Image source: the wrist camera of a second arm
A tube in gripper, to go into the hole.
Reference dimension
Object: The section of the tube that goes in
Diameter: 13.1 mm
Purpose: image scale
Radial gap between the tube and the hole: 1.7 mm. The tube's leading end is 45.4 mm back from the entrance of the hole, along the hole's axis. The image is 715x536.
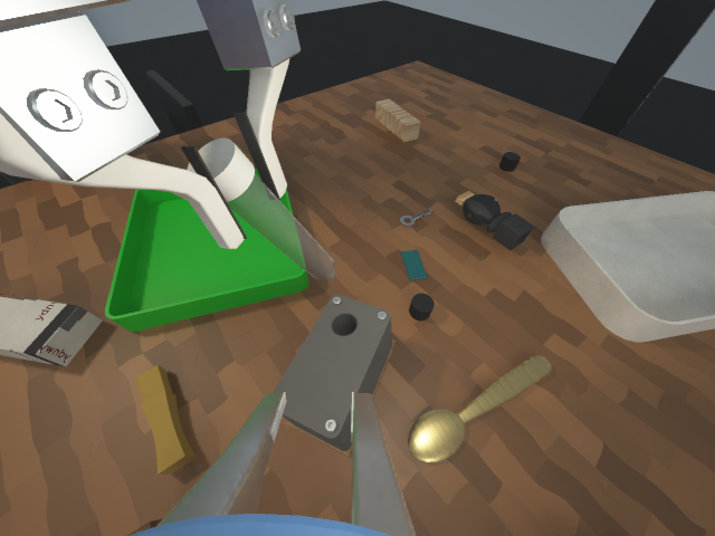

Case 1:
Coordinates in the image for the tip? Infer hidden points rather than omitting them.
[331, 276]

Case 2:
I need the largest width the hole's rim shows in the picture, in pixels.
25

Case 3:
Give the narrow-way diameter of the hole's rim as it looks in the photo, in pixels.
22

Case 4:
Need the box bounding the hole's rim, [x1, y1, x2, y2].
[331, 312, 356, 335]

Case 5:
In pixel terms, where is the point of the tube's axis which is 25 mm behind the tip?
[309, 255]

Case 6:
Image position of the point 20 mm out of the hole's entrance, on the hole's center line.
[339, 306]

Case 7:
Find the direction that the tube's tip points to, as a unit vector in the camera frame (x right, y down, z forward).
[0.30, 0.38, 0.87]

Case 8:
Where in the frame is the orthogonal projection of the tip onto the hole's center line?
[330, 280]

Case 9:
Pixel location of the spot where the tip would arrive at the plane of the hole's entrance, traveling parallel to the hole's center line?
[344, 320]

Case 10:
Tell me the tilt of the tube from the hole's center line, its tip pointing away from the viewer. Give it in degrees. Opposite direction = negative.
+12

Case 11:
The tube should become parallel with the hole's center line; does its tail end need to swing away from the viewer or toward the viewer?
Away

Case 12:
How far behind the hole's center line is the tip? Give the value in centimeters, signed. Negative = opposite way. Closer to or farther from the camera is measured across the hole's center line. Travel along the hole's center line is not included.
+0.25

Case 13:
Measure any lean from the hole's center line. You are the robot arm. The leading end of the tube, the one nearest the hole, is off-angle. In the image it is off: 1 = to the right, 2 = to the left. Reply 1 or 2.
1

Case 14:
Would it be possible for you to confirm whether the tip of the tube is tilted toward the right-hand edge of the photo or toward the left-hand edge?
It is tilted toward the right-hand edge.
